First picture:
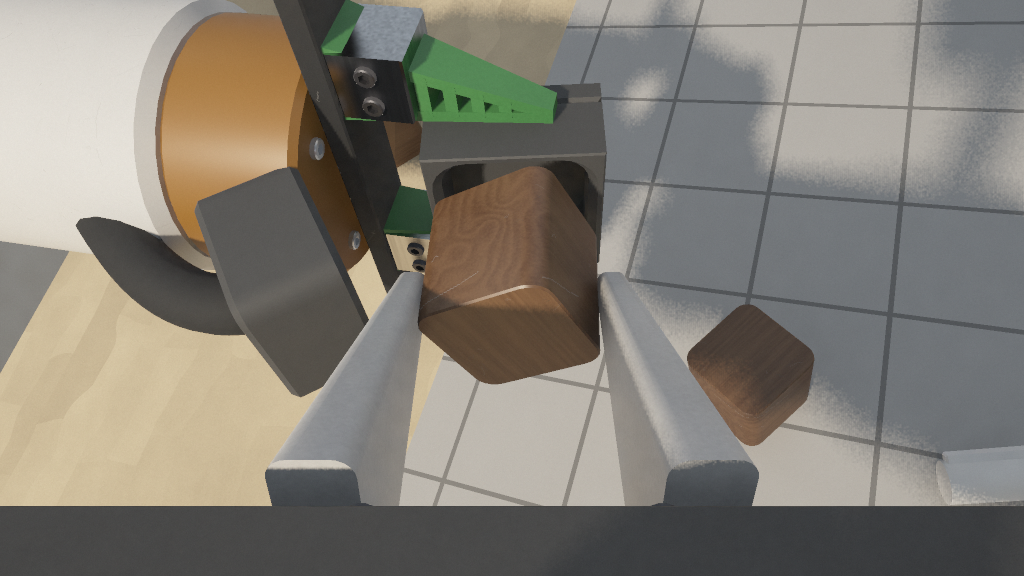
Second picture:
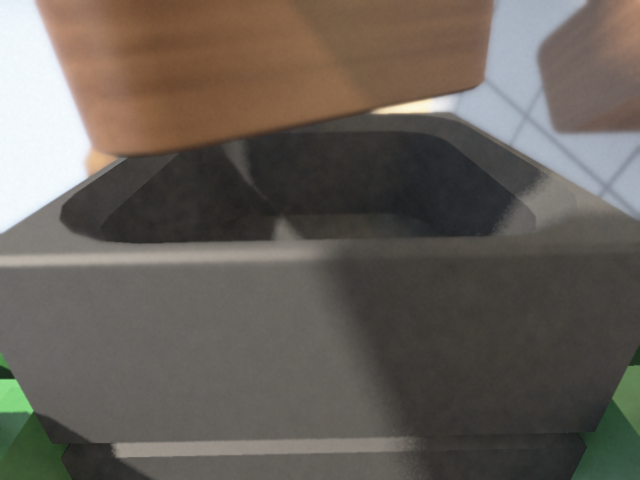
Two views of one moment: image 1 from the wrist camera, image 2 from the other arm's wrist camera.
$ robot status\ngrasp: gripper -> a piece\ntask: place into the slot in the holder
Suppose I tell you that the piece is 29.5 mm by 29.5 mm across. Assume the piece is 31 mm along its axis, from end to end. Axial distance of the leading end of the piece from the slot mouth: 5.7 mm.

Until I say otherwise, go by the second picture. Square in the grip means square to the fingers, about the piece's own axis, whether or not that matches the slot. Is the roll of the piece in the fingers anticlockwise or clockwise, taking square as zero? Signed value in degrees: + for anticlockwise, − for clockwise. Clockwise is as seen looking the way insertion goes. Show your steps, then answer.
Across its leading end, its midline runs from (94, 120) to (395, 69)
Square in the fingers, that would run from (117, 103) to (426, 78)
So it's rolled about 30° anticlockwise
So: 30

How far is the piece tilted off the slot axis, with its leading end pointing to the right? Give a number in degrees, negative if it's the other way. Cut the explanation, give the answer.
4

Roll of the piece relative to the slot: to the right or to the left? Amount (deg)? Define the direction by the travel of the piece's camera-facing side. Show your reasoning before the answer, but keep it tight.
Across its leading end, its midline runs from (94, 120) to (395, 69)
Matched to the slot, that would run from (113, 105) to (424, 77)
So it's rolled about 26° to the right
So: 26° right

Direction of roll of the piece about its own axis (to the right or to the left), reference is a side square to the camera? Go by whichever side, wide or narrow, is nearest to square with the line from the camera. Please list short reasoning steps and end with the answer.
Across its leading end, its midline runs from (94, 120) to (395, 69)
Square to the camera, that would run from (104, 109) to (418, 74)
So it's rolled about 19° to the right
So: right

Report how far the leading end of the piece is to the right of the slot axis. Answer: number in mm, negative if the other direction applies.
-4.6

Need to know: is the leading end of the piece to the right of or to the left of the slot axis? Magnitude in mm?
4.6 mm left

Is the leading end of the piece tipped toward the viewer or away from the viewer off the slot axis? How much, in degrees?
2° away

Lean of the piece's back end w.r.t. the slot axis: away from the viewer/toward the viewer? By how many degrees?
2° toward
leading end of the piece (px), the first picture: (516, 224)
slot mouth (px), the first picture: (517, 217)
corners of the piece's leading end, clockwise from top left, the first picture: (425, 204), (544, 158), (602, 243), (494, 277)
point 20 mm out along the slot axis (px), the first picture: (517, 287)
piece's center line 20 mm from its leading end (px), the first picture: (512, 295)
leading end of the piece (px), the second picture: (266, 91)
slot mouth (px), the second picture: (317, 150)
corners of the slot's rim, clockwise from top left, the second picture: (50, 230), (197, 120), (435, 115), (586, 218)
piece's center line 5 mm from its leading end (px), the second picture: (258, 31)
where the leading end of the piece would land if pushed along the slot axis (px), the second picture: (271, 151)
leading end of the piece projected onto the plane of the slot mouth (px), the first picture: (516, 204)
